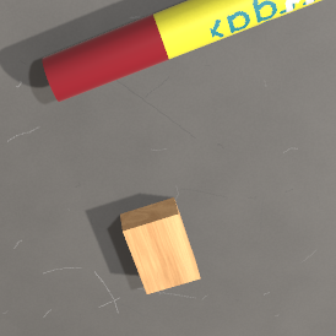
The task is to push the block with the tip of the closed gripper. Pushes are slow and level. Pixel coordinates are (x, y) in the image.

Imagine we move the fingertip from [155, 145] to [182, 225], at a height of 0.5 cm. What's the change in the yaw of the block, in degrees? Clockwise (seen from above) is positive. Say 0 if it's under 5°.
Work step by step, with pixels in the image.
In the image, it goes mostly down.
The center of mass is at [160, 246].
The push's line passes right of the center of mass.
Pushing down, right of the center of mass, turns it clockwise.
Answer: 24
